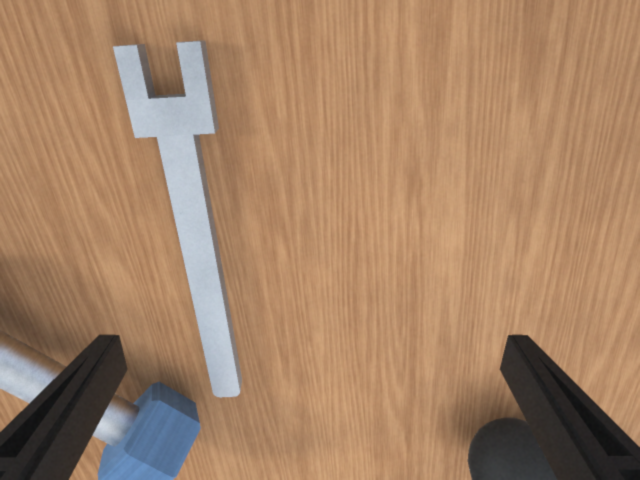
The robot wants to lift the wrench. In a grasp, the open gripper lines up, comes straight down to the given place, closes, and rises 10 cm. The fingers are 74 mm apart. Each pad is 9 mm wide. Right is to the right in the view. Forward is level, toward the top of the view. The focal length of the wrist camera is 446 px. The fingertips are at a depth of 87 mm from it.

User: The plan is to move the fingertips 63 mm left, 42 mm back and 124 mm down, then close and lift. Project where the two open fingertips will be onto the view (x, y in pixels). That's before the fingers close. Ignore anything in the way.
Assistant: [108, 247] and [261, 248]

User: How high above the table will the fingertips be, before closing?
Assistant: 20 mm

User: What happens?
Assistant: The fingers miss it, and close on air.

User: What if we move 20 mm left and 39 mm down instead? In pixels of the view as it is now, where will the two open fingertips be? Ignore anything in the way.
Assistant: [106, 256] and [378, 257]

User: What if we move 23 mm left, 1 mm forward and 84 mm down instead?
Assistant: [147, 194] and [353, 195]

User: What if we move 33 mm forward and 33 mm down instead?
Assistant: [150, 139] and [476, 141]

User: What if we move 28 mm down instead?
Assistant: [167, 277] and [461, 277]

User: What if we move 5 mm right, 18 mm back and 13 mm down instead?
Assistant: [181, 373] and [491, 373]

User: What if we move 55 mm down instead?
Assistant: [193, 231] and [436, 232]

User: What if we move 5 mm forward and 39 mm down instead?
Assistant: [177, 240] and [451, 241]
